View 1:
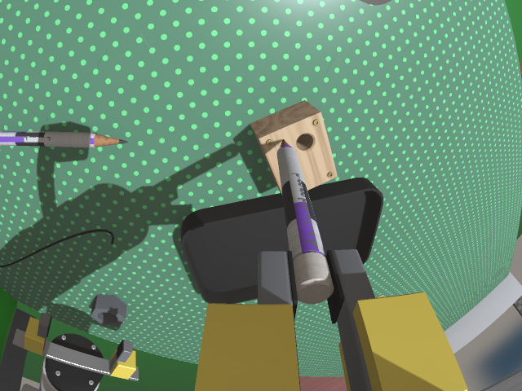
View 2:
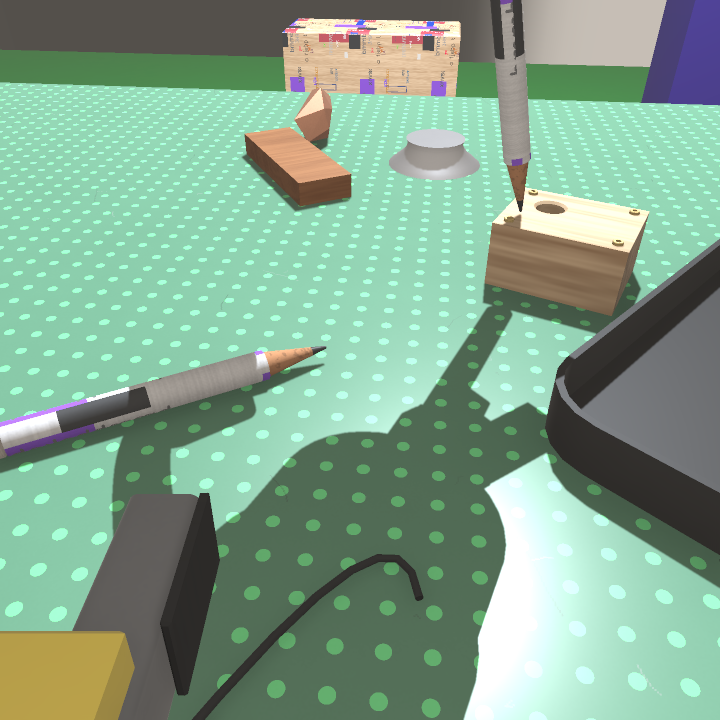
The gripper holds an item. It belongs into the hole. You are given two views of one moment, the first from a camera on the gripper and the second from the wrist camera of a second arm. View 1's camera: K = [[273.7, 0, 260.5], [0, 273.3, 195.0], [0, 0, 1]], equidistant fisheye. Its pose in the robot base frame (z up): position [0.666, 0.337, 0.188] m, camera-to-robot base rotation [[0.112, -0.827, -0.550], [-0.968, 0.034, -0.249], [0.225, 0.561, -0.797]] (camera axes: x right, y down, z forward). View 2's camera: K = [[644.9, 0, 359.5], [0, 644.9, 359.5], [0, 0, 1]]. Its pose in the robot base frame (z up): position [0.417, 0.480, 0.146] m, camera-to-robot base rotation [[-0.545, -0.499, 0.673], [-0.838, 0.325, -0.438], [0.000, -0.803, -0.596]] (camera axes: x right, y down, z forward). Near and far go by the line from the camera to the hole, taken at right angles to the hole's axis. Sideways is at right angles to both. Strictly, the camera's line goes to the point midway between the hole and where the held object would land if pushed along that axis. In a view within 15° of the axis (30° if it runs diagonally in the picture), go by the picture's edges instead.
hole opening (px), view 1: (305, 142)
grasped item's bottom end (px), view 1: (283, 140)
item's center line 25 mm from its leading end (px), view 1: (286, 154)
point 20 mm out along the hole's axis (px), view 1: (316, 155)
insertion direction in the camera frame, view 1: [-0.22, -0.56, 0.80]
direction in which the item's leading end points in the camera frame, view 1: [0.00, -0.51, 0.86]
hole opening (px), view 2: (550, 207)
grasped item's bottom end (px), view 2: (520, 211)
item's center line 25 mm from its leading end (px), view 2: (517, 157)
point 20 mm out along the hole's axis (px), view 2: (558, 163)
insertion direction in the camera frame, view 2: [0.00, 0.80, 0.60]
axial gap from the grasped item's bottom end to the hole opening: 0.0012 m
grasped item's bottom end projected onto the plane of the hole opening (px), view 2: (520, 213)
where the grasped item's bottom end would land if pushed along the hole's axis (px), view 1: (282, 139)

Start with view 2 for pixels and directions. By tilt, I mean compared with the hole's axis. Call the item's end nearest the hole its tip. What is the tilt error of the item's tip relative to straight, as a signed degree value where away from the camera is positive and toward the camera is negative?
+8°

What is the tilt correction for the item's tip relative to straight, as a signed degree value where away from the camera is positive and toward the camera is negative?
-8°

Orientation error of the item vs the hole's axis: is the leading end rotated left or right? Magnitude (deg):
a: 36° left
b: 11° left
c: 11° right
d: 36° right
c

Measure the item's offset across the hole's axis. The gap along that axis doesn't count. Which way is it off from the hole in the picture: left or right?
Left

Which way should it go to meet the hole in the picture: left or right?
Right

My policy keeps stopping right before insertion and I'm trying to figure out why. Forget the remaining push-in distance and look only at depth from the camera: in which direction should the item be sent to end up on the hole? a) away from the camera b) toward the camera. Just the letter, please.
a
